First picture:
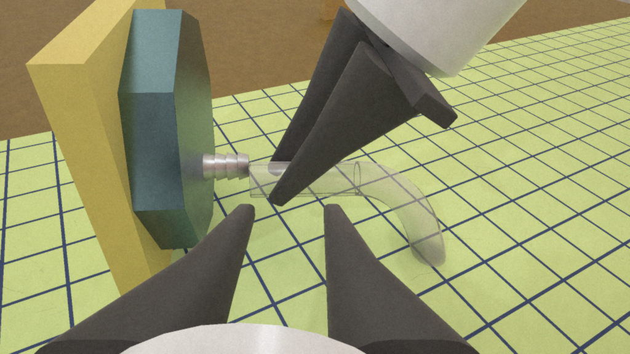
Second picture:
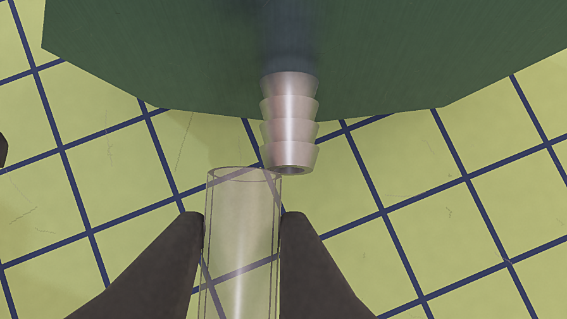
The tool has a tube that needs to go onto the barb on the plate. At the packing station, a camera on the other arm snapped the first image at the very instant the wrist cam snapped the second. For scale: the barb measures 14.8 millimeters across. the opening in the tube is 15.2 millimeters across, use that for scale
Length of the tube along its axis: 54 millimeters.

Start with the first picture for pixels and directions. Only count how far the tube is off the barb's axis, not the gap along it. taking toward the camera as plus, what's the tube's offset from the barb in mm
+7.9 mm
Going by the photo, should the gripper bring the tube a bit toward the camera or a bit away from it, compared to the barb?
A bit away from the camera, 7.9 mm.
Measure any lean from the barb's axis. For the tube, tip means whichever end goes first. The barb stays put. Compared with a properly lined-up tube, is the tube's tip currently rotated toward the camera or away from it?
The tip is rotated 2° away from the camera.
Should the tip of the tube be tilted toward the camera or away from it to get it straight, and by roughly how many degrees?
Toward the camera, 2°
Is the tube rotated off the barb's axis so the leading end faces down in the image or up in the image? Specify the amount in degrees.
Up, 1°
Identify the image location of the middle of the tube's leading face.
[250, 179]
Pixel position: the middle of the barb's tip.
[249, 165]
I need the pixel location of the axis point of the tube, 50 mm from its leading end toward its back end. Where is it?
[348, 178]
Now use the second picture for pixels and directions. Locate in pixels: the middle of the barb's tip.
[289, 170]
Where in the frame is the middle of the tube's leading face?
[244, 174]
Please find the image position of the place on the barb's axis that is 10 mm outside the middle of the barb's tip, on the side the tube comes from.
[289, 211]
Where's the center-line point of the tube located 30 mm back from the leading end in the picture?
[237, 301]
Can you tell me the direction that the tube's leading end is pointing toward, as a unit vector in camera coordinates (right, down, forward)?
[0.04, -0.97, 0.23]
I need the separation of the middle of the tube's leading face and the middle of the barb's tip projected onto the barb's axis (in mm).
0.8 mm
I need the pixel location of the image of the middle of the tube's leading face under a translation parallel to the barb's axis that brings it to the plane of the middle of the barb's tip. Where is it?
[244, 171]
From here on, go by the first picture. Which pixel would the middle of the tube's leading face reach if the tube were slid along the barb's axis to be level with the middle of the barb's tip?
[248, 180]
